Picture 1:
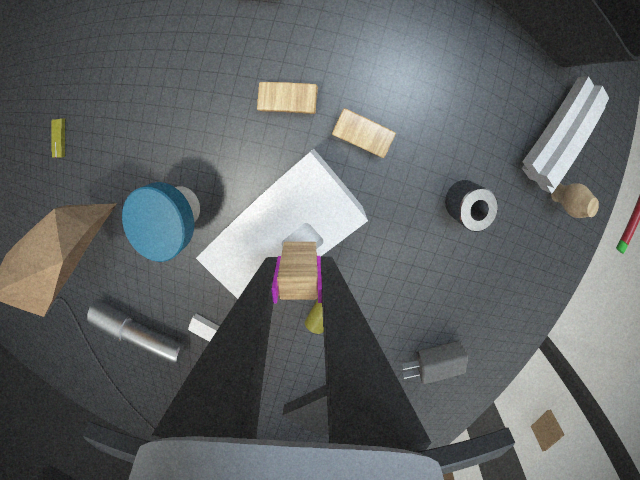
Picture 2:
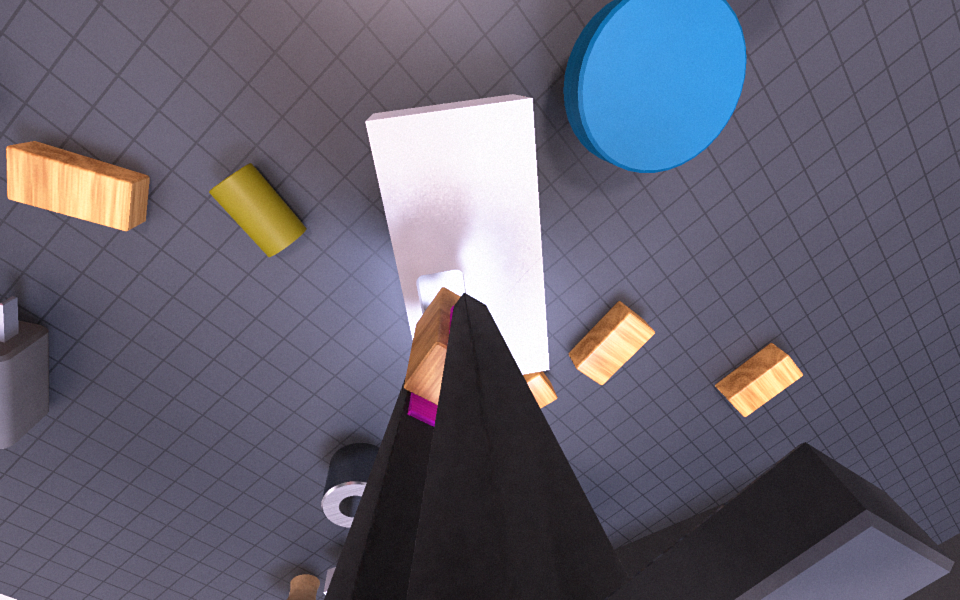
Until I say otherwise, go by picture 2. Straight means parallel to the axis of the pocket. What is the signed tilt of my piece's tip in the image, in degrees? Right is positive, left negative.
6°

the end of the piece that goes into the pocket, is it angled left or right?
right

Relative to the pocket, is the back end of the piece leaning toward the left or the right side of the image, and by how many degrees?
Toward the left side, 6 degrees

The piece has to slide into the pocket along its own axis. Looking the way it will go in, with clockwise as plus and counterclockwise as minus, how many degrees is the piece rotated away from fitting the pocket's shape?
+40°
